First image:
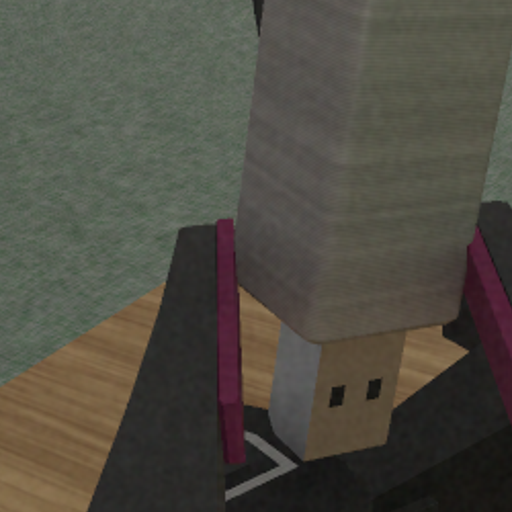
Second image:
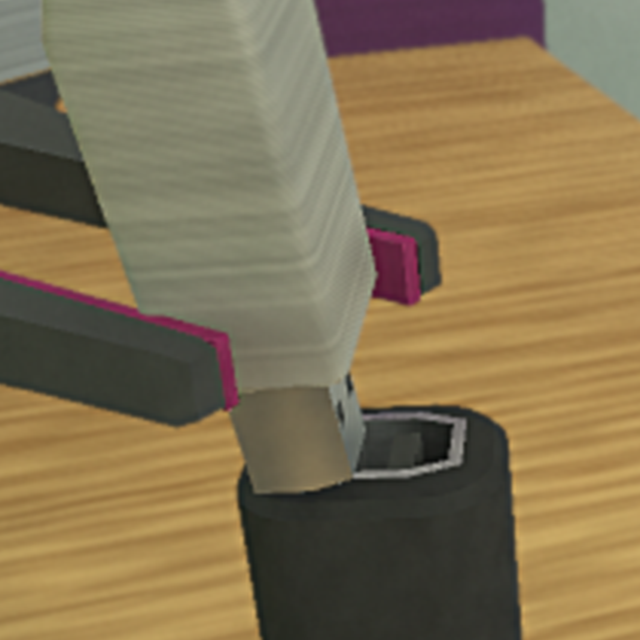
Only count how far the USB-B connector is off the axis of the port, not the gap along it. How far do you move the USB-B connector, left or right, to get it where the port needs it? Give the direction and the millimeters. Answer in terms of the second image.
7.1 mm right
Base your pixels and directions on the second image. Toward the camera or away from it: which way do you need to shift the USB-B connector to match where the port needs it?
Away
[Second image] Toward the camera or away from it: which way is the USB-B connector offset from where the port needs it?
Toward
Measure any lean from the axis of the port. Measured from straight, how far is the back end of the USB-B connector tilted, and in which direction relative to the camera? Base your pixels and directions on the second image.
10°, toward the camera
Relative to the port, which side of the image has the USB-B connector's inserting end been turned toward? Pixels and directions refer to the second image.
Right
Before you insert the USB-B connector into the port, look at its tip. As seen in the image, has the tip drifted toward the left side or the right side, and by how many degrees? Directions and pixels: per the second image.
The right side, 6 degrees
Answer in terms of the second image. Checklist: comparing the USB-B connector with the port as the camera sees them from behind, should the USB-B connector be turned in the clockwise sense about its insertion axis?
No
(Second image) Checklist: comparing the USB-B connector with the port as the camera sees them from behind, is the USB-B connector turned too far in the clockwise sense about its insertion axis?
Yes
